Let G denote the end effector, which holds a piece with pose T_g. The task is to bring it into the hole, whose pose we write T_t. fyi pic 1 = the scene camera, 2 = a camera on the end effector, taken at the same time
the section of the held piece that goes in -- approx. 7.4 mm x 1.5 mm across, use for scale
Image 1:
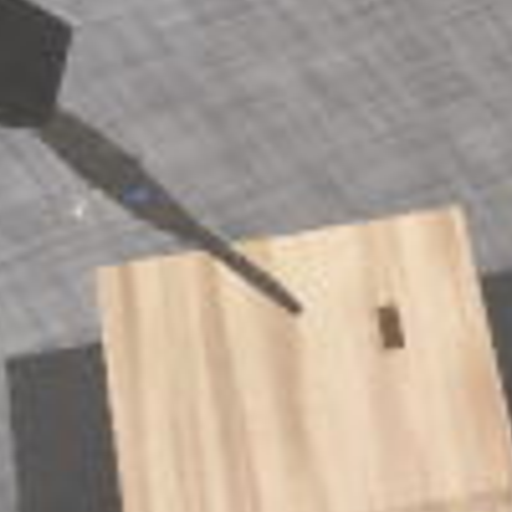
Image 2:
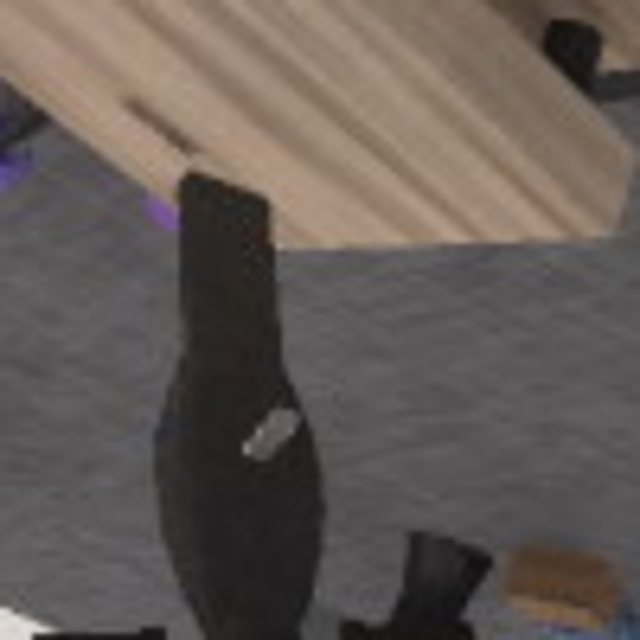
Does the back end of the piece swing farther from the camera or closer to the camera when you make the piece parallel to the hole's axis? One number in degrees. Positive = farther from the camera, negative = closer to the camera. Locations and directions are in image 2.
29

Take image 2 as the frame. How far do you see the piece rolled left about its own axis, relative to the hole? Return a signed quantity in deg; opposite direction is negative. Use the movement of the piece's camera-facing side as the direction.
23

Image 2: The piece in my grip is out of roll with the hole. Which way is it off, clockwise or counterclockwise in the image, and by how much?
Counterclockwise, by 23°.

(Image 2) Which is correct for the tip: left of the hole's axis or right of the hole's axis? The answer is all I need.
Right

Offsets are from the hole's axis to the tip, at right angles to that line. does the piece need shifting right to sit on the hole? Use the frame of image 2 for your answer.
no

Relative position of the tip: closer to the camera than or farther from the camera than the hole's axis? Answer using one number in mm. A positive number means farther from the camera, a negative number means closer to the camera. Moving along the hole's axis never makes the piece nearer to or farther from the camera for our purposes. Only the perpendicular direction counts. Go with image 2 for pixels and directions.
-8

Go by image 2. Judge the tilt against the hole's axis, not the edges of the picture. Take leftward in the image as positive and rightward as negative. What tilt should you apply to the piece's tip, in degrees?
-16°

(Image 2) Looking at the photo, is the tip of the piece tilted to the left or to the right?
To the left.

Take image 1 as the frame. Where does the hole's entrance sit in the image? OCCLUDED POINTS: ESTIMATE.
x=389, y=326

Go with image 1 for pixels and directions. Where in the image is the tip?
x=288, y=301

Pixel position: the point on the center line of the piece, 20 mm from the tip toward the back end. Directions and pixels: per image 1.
x=165, y=210

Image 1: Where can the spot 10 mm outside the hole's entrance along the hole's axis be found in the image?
x=375, y=261

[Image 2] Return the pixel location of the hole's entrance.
x=161, y=127

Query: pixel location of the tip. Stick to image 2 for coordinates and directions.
x=223, y=188

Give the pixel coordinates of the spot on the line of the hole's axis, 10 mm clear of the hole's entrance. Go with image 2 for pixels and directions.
x=115, y=231

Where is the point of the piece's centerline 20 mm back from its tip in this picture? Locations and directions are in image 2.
x=234, y=379

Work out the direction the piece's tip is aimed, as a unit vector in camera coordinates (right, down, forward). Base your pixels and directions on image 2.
[-0.02, -0.55, 0.84]

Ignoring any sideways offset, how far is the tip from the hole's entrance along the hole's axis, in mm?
6 mm

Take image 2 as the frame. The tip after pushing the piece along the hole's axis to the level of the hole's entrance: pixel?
x=251, y=121

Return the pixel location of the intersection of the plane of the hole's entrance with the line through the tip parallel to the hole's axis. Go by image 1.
x=298, y=341
